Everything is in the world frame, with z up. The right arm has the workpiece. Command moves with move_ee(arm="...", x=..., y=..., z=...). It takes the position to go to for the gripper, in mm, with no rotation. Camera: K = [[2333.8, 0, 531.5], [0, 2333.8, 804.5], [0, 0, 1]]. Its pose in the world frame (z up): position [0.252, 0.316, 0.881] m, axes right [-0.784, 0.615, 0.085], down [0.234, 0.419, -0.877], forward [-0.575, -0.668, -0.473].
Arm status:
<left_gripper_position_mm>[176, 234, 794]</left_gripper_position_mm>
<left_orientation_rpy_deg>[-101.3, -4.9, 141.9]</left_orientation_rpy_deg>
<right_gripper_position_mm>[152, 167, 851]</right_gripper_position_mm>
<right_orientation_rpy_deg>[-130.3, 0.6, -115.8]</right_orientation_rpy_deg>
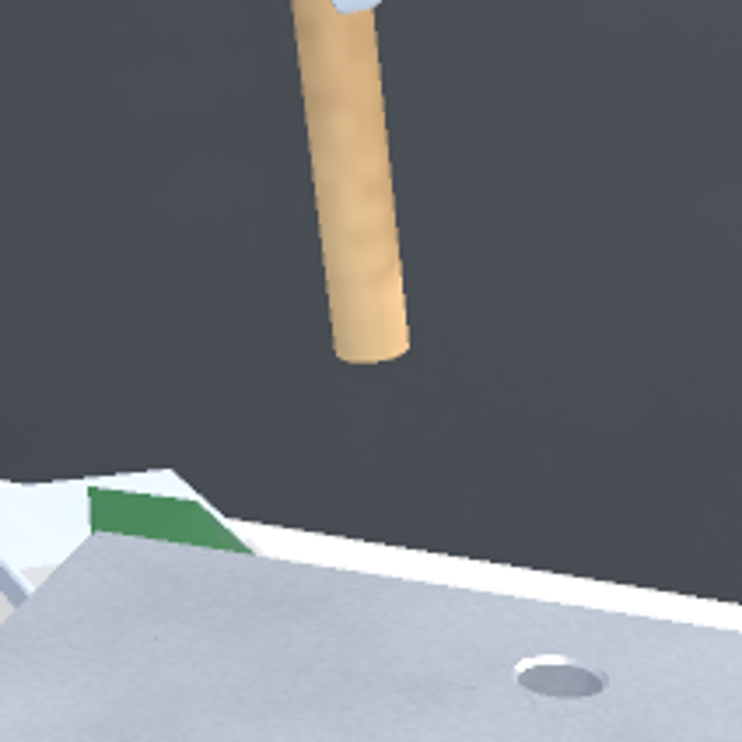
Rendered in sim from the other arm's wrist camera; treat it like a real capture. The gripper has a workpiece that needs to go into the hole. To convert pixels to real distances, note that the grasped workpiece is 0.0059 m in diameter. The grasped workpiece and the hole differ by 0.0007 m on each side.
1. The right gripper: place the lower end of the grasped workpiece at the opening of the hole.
move_ee(arm="right", x=137, y=177, z=823)
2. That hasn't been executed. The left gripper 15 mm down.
move_ee(arm="left", x=176, y=234, z=779)
